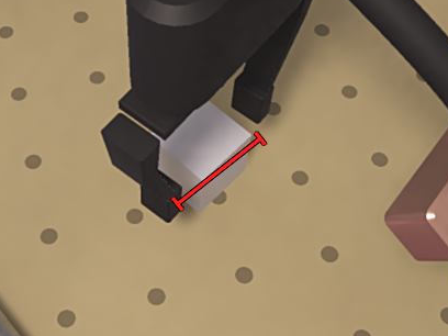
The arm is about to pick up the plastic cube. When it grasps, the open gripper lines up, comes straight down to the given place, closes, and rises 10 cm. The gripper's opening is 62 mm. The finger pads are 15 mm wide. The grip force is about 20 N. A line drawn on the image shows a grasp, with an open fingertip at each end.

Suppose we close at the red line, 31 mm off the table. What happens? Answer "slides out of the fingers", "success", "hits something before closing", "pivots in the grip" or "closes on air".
success
